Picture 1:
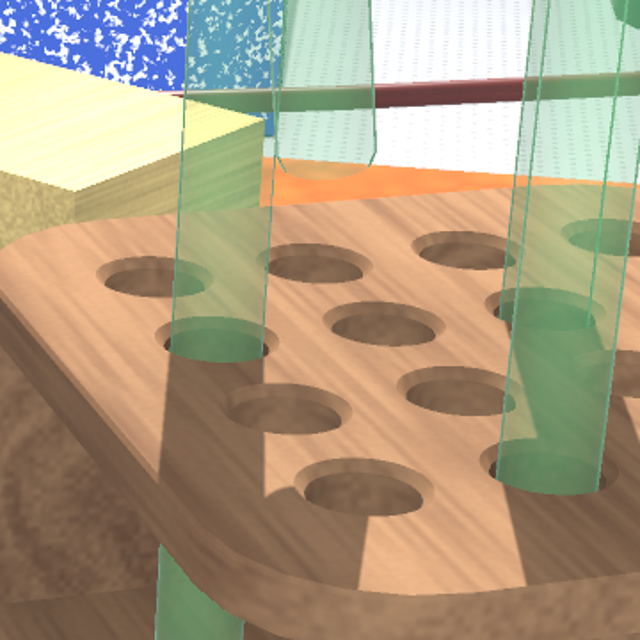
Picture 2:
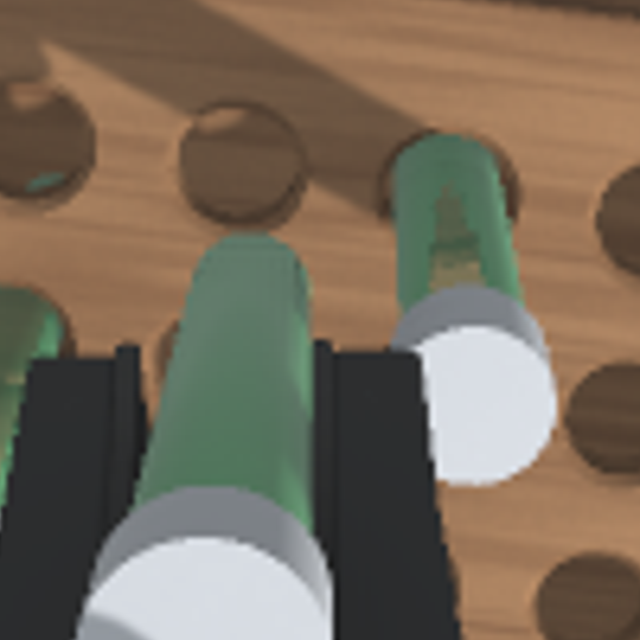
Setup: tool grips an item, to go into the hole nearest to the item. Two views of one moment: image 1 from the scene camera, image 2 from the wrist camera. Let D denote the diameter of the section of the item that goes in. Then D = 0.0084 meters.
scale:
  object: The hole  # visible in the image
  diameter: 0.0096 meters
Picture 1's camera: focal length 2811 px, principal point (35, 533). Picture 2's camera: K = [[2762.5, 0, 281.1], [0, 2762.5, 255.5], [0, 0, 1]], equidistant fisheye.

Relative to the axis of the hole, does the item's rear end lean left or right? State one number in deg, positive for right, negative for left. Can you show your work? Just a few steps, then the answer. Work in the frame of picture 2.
Tip at (250, 289)
50 mm back along its center line: (231, 441)
If it were straight, that would be at (214, 556)
The difference has a component of 17.4 px right
At about 18.82 px/mm, that's 17.4 / 18.82 = 0.9 mm
Its rear end leans asin(0.9 / 50) = 1° that way, so its tip points left
Answer: 1
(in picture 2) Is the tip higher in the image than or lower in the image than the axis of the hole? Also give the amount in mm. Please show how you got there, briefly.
Tip at (250, 289), hole at (235, 170)
Gap along the axis ≈ 21.0 mm
Pushed straight in, it lands at (260, 212)
Its miss has a component of 41.8 px down in the image
Scale that way ≈ 12.45 px/mm
Offset = 41.8 / 12.45 = 3.4 mm
Answer: Lower, 3.4 mm
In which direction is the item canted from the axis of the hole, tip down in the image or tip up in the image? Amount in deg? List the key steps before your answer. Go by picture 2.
Tip at (250, 289)
50 mm back along its center line: (231, 441)
If it were straight, that would be at (214, 556)
The difference has a component of 111.7 px up in the image
At about 17.57 px/mm, that's 111.7 / 17.57 = 6.4 mm
Its rear end leans asin(6.4 / 50) = 7° that way, so its tip points down in the image
Answer: Down, 7 deg
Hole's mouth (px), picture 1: (286, 408)
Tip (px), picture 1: (327, 163)
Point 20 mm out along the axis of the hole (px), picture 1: (302, 186)
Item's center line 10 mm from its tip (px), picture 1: (321, 48)
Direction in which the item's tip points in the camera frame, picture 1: [0.09, 0.88, 0.46]
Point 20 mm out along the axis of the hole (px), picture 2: (223, 239)
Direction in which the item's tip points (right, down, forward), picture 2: [0.01, -0.15, 0.99]
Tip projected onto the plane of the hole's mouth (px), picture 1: (309, 394)
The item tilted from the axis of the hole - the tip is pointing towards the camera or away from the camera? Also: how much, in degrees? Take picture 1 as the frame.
Away, 3 deg
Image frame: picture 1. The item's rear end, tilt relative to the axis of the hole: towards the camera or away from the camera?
Towards
